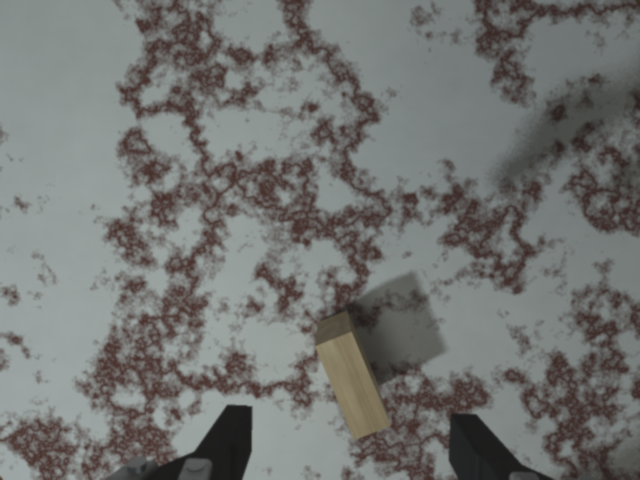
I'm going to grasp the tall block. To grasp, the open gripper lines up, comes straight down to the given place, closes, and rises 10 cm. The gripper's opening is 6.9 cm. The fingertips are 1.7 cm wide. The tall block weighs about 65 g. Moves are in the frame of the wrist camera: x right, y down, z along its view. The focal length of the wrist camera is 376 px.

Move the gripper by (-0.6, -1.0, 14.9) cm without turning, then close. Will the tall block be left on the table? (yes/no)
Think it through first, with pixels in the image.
Open fingertips: (280, 315) and (372, 318)
Their height above the table: 2.7 cm
Way in: clear.
The fingers overlap it by 3.3 cm from their tips.
They meet a corner or a slope.
That's too steep for friction to hold.
Answer: yes

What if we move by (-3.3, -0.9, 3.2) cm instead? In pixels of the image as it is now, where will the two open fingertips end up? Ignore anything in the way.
(189, 371) and (347, 377)

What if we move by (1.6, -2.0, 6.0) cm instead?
(304, 331) and (439, 336)

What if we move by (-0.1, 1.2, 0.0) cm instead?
(250, 462) and (446, 470)

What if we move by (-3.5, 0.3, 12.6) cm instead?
(233, 341) and (334, 344)

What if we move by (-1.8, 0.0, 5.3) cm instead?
(235, 375) and (375, 380)

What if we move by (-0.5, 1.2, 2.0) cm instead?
(248, 434) and (419, 441)

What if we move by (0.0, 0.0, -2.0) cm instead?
(240, 462) and (472, 471)
